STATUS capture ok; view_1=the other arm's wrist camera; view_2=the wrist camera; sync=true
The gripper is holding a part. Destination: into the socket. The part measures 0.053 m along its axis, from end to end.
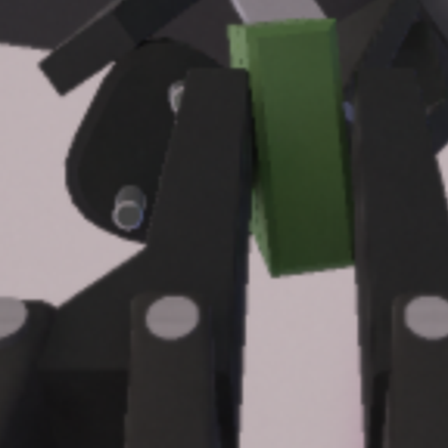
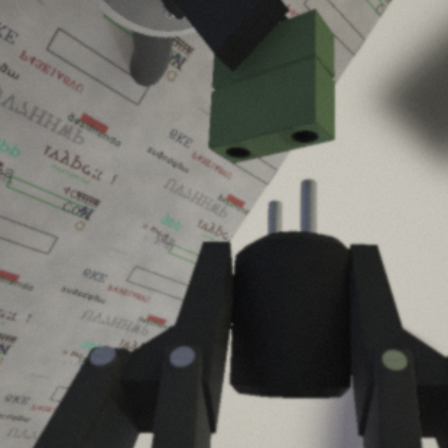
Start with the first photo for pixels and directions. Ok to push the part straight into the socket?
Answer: No. Twist the part 32.3 degrees clockwise, as seen from its back end. Move the part 17.0 mm right and 5.7 mm up in the image. Then slide it straight in.

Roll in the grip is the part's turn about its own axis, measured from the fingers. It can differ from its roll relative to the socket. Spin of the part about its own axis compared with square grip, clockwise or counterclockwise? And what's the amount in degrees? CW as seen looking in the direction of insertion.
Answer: Clockwise, 28.3 degrees
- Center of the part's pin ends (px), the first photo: (156, 158)
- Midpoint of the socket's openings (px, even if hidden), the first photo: (275, 122)
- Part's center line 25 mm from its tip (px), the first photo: (156, 138)
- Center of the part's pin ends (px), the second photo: (291, 192)
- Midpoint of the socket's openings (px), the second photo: (270, 145)
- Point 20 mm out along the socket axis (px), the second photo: (268, 224)
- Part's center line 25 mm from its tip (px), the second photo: (289, 282)
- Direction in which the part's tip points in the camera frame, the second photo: [0.02, -0.97, 0.25]
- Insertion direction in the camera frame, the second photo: [0.02, -0.97, 0.25]
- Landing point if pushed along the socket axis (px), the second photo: (291, 173)
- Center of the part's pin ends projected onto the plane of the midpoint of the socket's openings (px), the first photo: (156, 163)

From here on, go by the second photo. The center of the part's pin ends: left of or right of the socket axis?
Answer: Right

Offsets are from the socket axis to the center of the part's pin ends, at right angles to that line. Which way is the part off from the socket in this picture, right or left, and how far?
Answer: Right, 5.6 mm
